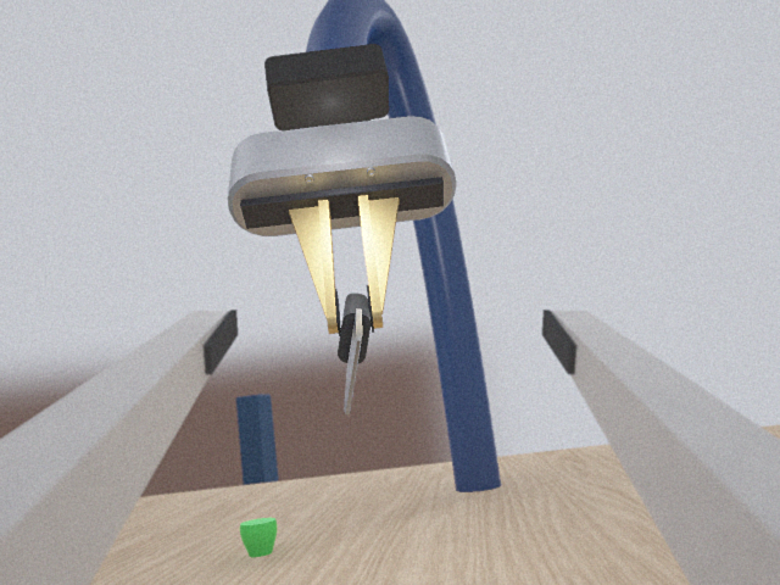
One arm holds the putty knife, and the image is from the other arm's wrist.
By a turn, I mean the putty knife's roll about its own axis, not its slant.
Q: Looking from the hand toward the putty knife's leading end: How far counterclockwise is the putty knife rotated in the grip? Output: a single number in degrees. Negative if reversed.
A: +16
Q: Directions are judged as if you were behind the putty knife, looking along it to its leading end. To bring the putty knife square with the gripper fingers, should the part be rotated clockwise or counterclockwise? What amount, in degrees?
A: 16° clockwise
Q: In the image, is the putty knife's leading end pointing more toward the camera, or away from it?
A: toward
